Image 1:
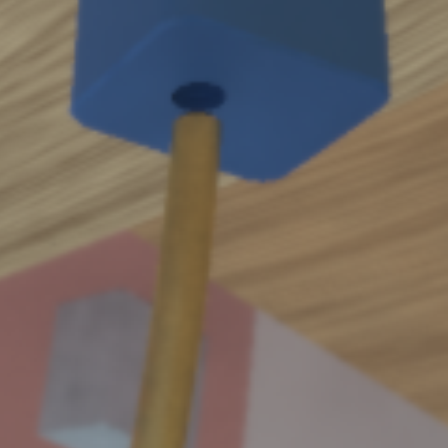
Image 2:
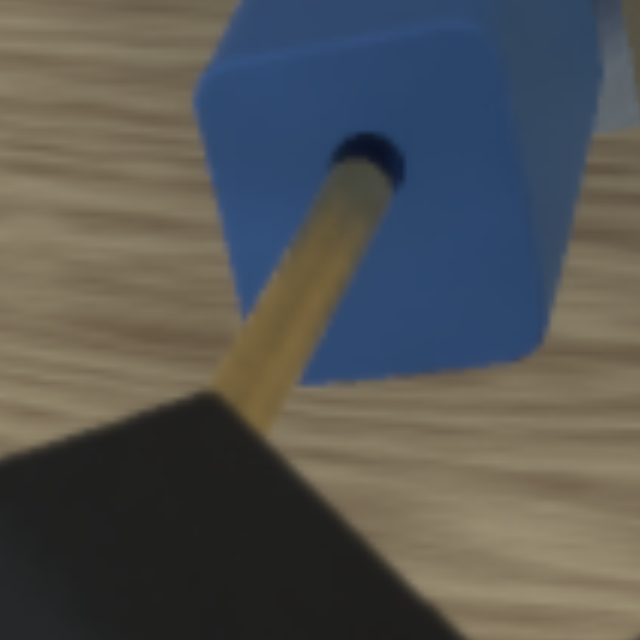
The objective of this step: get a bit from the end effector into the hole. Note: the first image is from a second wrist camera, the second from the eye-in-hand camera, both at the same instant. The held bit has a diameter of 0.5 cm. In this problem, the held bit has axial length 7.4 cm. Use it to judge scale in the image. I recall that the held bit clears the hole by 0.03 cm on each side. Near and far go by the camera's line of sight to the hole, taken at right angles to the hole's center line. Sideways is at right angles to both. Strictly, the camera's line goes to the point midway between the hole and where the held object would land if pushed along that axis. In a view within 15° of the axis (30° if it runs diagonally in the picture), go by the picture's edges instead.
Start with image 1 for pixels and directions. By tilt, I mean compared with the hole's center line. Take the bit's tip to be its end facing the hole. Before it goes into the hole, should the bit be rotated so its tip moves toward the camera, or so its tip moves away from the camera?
It should be rotated so its tip moves away from the camera.
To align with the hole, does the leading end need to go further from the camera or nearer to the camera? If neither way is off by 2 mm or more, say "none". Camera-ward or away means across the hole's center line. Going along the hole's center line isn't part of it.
none
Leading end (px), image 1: (197, 120)
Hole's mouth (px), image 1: (199, 97)
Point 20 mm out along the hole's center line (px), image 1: (187, 292)
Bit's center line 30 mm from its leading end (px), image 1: (159, 434)
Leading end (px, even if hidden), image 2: (360, 186)
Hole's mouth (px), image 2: (367, 168)
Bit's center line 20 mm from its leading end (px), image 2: (264, 363)
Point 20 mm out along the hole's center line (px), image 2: (300, 333)
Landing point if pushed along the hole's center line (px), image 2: (367, 167)
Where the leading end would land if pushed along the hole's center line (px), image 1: (198, 96)
